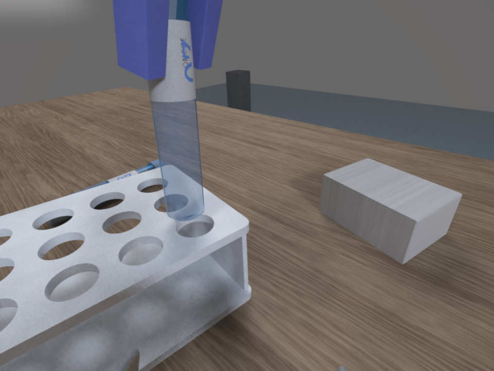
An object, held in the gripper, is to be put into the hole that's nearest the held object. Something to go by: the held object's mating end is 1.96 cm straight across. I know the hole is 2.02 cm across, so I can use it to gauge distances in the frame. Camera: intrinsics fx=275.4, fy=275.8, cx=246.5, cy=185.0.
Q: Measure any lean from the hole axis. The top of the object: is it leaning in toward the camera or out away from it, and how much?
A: Out away from the camera, 3 degrees

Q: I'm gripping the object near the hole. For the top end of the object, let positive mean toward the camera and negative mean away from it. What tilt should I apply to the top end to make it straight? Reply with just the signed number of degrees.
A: 3

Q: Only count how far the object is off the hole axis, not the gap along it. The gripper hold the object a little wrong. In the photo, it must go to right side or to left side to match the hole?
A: Right side

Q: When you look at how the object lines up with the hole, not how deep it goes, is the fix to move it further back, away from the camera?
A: No

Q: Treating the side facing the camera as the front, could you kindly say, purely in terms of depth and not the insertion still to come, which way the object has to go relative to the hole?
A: Toward the front

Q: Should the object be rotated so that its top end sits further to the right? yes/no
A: no

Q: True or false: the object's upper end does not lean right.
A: false

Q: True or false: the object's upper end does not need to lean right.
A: true
